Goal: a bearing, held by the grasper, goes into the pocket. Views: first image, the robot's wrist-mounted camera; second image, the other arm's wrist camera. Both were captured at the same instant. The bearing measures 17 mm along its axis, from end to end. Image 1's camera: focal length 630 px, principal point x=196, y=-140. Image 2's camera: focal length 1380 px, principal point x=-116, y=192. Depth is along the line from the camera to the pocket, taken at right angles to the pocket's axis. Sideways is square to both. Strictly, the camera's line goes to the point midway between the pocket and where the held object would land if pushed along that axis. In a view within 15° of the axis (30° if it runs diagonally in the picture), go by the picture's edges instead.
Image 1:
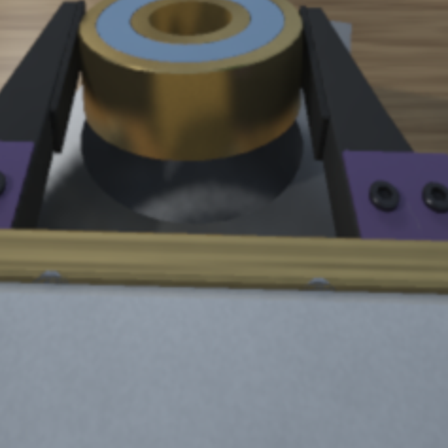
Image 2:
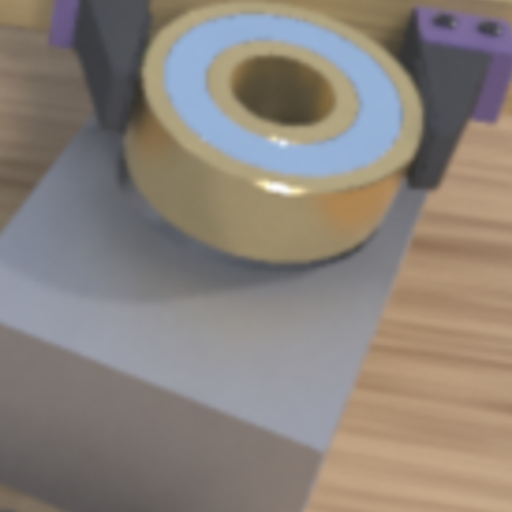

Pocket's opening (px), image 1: x=191, y=131
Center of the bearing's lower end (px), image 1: x=192, y=92
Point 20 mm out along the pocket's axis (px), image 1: x=195, y=49
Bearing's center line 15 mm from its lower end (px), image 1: x=190, y=25
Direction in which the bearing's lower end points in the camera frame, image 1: [0.03, 0.99, 0.16]
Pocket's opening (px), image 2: x=248, y=183
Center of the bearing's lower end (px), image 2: x=256, y=160
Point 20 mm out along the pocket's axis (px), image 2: x=271, y=92
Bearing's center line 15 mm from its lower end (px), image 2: x=279, y=98
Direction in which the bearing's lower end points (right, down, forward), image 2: [-0.06, 0.68, 0.73]
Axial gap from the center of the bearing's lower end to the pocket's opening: 7.5 mm
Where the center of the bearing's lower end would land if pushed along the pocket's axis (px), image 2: x=247, y=193
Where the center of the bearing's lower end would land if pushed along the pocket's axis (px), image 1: x=191, y=121
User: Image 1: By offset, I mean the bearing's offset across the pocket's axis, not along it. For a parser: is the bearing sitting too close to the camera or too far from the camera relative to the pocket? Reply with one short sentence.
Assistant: It is too far from the camera.
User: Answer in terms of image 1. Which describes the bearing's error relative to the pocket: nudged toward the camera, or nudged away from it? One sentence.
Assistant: It's nudged away from the camera.
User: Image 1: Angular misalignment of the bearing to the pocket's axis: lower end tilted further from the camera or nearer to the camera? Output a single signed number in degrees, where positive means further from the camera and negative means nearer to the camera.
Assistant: -7
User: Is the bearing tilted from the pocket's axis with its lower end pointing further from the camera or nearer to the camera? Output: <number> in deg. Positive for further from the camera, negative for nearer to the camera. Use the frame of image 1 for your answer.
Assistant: -7
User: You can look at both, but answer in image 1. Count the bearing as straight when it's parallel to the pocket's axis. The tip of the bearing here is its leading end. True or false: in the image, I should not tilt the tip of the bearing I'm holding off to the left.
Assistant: False
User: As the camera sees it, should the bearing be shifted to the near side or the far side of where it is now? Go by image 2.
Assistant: the far side
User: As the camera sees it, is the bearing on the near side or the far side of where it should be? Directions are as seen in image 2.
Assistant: the near side
